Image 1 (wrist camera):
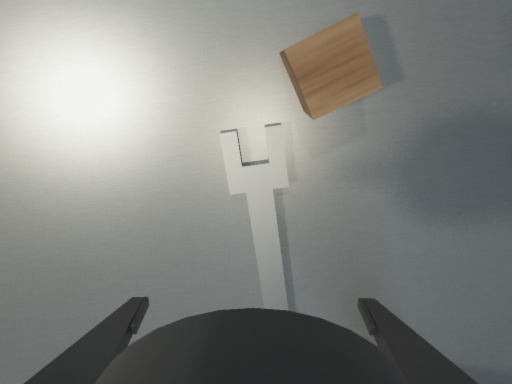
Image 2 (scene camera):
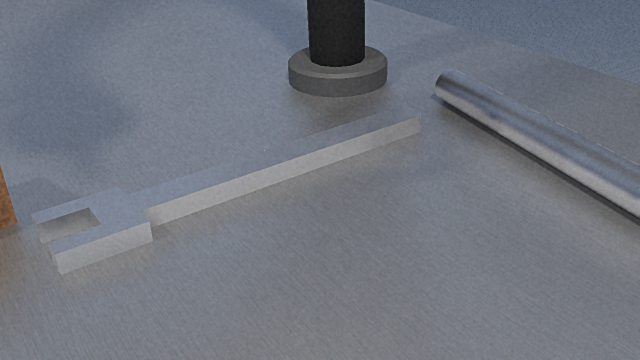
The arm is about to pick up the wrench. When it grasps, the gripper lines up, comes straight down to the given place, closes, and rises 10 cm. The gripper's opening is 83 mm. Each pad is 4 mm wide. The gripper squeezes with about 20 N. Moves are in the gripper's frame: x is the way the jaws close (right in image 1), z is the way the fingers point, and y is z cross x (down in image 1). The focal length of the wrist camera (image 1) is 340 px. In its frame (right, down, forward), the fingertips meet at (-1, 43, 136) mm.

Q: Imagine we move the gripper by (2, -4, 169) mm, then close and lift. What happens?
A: It swings in the fingers, since they grip too far from its center of mass.
